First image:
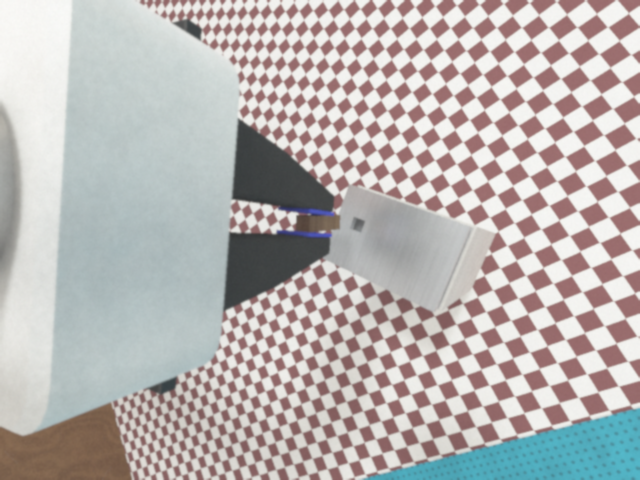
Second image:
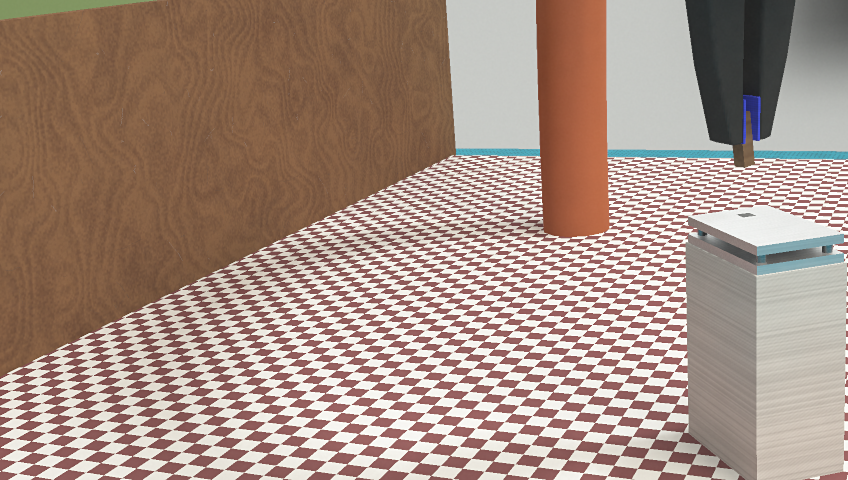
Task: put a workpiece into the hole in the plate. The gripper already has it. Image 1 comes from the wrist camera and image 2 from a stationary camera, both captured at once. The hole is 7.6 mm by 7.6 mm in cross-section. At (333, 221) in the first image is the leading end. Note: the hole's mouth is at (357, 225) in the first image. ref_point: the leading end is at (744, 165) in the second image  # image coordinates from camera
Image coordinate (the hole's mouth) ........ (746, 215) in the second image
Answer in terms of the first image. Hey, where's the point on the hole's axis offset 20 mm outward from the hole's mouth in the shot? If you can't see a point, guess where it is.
(341, 223)

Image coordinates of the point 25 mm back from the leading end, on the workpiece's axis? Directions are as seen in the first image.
(306, 223)

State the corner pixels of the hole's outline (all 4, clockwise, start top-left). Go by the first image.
(353, 216), (365, 221), (360, 233), (349, 228)

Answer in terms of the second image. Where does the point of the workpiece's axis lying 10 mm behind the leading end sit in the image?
(742, 146)

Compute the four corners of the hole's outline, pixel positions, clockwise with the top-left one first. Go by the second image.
(735, 214), (748, 212), (756, 215), (743, 217)

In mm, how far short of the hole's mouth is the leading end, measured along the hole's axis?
26.4 mm

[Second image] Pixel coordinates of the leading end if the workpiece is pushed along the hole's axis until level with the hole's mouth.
(744, 214)

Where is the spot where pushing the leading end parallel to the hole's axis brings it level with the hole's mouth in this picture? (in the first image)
(355, 224)

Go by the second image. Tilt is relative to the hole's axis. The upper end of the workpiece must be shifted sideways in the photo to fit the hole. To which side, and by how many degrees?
Right, 4.7°

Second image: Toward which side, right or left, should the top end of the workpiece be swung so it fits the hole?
right

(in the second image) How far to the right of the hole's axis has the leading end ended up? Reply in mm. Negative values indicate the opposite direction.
-0.6

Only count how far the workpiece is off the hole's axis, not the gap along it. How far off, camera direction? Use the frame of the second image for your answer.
1.1 mm too far from the camera.

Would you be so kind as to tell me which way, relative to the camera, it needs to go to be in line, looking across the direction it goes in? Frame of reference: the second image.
Toward the camera

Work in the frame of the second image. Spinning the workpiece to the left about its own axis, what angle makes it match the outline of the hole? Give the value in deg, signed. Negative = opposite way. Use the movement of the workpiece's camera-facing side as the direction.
+15.9

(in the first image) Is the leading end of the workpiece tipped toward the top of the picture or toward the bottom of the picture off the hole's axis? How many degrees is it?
up, 5.5°

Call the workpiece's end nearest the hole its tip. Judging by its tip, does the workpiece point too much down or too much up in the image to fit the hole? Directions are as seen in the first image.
up
